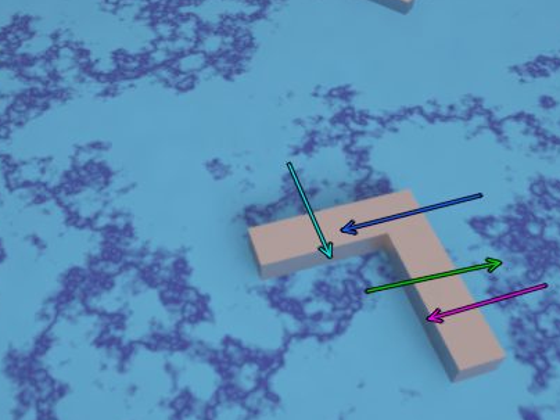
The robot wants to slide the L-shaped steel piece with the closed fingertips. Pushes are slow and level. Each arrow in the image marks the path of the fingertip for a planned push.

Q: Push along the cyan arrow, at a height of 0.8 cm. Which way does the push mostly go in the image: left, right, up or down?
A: down

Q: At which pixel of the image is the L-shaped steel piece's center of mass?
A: (381, 261)

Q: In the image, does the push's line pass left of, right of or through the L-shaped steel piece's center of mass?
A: Left of it

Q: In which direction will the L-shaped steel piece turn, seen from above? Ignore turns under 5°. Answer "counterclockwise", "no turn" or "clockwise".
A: counterclockwise
